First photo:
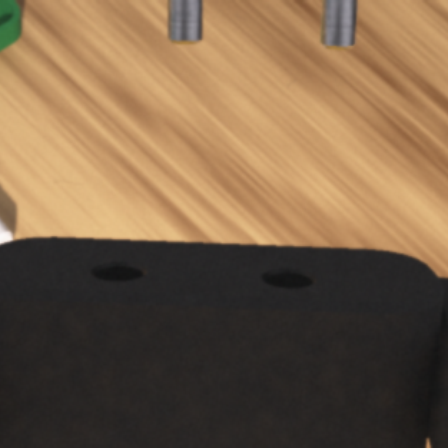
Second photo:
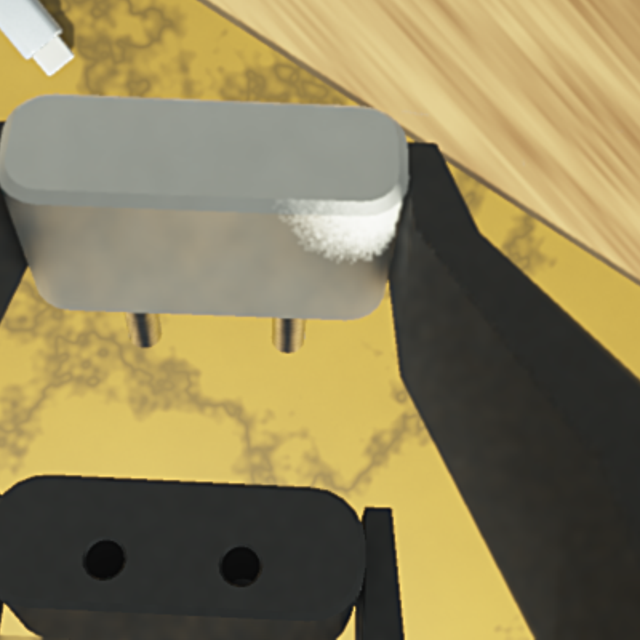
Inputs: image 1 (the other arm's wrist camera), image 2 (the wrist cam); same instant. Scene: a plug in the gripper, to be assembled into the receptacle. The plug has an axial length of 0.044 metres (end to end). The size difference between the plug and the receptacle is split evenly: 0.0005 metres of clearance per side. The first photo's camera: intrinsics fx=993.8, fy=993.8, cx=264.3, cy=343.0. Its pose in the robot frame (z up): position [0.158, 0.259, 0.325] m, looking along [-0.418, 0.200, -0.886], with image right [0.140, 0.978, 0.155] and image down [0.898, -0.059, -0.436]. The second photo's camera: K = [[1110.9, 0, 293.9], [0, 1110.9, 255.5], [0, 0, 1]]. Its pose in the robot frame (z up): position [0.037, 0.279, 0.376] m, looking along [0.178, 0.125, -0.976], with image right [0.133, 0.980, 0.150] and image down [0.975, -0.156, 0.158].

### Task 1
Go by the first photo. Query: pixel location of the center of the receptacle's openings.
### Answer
(203, 274)
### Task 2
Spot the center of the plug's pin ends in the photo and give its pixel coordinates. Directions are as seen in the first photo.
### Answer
(261, 45)
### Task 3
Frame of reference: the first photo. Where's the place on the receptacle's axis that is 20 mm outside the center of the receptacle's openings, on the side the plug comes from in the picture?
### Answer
(204, 93)
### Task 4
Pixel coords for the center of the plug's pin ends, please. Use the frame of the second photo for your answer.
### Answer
(216, 337)
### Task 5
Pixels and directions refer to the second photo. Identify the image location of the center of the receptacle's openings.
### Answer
(172, 561)
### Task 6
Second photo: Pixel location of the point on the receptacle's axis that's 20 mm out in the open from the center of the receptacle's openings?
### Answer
(162, 519)
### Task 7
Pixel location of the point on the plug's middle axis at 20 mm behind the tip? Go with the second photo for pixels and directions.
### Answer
(211, 263)
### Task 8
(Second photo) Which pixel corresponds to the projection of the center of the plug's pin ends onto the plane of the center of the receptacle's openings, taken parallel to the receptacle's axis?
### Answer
(221, 399)
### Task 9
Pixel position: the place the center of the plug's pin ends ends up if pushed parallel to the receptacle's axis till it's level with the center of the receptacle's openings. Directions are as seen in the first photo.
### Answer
(256, 211)
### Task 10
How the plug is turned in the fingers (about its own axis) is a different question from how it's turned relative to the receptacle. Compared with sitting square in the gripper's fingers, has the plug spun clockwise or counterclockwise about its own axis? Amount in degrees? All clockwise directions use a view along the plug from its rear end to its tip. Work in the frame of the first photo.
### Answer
1° counterclockwise
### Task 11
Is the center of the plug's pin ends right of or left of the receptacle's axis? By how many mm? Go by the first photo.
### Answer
6.3 mm right
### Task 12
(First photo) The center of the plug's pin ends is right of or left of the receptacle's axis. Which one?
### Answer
right
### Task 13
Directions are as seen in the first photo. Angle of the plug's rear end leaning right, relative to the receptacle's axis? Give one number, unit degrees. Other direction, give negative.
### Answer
0
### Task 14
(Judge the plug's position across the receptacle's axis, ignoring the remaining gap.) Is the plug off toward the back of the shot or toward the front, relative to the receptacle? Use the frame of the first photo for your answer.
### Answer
Toward the back
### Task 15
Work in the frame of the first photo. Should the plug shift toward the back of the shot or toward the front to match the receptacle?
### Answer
Toward the front
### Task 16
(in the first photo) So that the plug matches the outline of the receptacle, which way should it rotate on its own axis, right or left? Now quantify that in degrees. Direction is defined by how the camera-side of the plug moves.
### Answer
1° left
